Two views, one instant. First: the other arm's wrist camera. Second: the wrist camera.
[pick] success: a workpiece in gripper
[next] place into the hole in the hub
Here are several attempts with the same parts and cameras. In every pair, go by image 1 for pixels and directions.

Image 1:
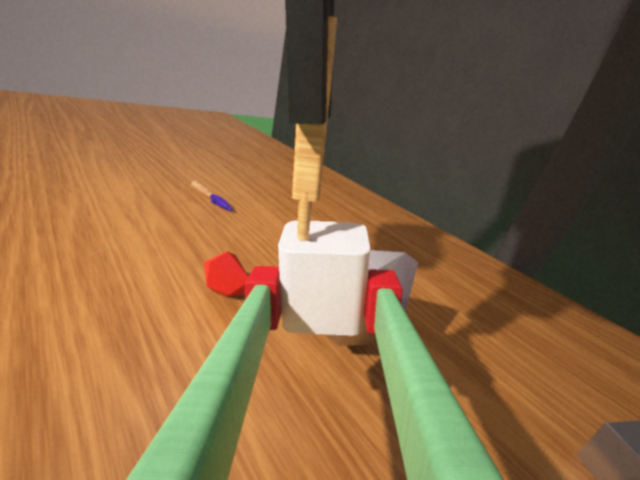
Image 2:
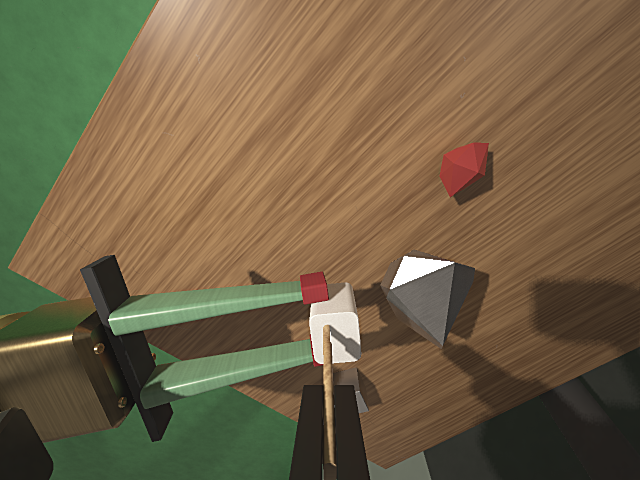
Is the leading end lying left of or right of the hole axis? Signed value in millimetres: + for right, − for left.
-4
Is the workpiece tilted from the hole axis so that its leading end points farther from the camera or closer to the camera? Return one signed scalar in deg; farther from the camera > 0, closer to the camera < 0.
0
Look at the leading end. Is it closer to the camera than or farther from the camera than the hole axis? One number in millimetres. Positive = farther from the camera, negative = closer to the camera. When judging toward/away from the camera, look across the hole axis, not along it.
0
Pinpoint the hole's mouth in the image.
(313, 239)
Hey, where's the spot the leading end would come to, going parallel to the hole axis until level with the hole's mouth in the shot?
(302, 239)
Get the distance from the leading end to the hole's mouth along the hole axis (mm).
1

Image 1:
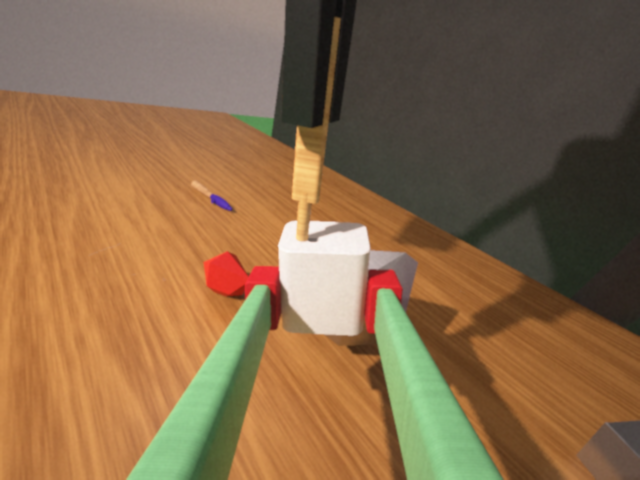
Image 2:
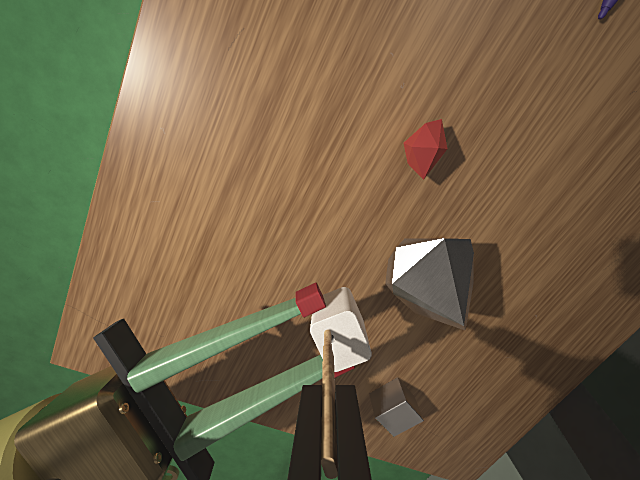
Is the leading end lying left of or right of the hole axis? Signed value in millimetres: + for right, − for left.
-4
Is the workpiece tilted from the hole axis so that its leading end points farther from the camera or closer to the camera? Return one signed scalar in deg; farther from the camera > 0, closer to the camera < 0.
2
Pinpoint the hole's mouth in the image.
(313, 239)
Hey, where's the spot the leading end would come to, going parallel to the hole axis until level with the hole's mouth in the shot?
(301, 239)
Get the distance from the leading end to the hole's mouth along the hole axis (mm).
0

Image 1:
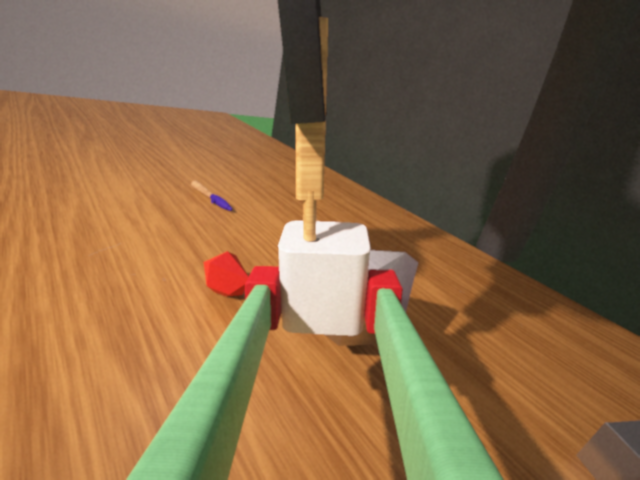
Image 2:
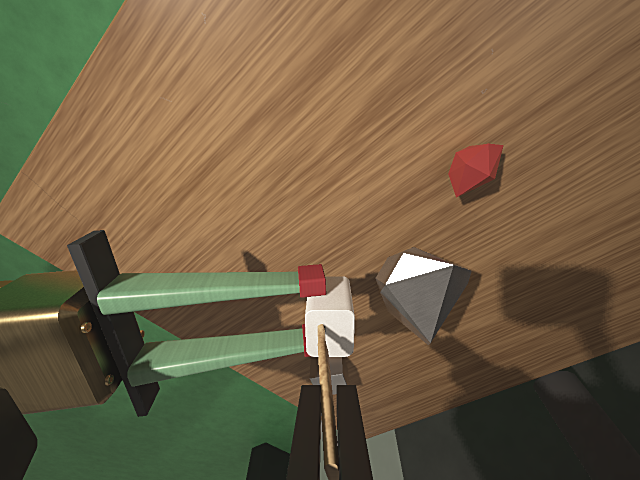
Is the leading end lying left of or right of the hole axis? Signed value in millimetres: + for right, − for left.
-1
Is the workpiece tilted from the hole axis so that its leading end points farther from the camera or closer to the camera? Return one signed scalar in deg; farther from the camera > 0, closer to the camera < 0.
-4
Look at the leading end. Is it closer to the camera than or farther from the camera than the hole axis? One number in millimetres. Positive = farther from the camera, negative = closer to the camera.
-1
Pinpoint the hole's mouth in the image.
(313, 239)
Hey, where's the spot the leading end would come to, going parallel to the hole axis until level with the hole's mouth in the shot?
(309, 240)
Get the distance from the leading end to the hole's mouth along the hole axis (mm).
1

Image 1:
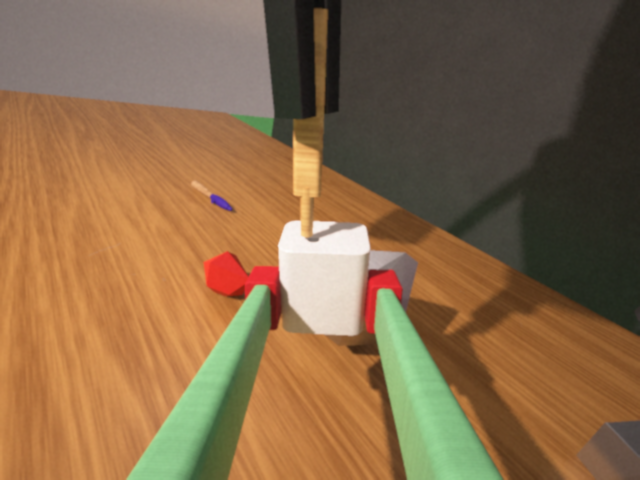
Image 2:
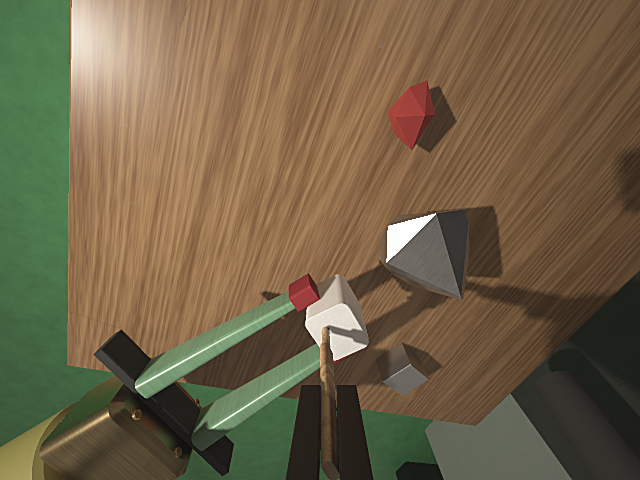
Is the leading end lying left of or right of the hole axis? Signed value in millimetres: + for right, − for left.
-2
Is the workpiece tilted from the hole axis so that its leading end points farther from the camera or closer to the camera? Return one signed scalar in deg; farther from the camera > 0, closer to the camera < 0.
0
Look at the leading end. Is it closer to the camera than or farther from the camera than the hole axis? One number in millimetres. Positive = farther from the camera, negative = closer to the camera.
0
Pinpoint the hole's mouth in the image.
(313, 239)
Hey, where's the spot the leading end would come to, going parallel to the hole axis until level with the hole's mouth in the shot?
(306, 239)
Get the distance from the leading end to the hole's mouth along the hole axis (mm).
2
